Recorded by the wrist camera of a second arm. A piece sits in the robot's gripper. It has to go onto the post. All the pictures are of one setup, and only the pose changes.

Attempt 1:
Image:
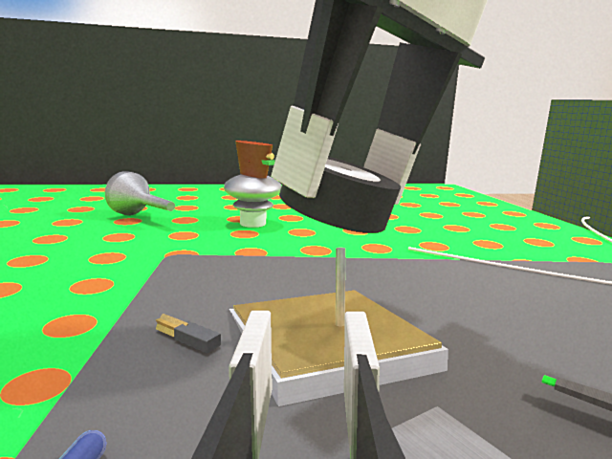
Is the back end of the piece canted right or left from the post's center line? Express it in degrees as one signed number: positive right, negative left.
17

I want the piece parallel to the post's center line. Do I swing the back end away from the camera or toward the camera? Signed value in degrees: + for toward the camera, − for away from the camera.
-6

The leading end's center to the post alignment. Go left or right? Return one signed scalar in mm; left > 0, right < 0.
-4.4

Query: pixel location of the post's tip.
[340, 248]

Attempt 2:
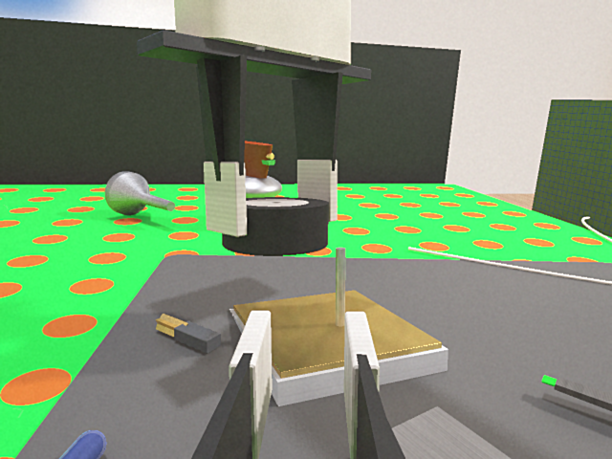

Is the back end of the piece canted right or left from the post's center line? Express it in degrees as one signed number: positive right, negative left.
0

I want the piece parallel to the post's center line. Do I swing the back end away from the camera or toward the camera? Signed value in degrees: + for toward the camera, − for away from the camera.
0

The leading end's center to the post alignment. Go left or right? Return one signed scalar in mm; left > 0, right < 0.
-33.4

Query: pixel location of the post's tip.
[340, 248]

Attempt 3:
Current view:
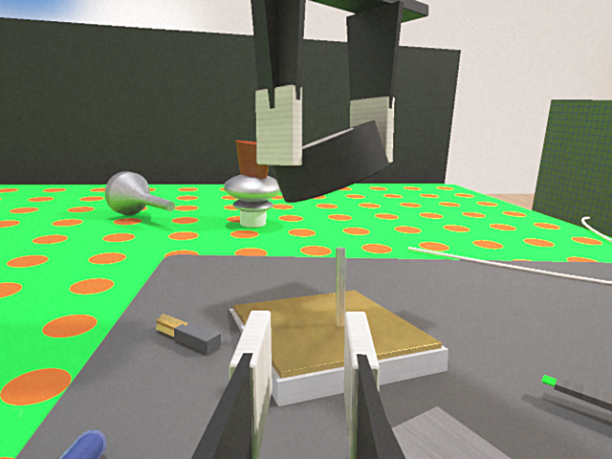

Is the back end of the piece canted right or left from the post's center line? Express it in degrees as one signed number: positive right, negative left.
-20

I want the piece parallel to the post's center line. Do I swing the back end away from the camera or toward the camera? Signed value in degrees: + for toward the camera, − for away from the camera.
-4

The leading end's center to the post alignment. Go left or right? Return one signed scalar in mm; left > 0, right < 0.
-2.6

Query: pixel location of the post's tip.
[340, 248]
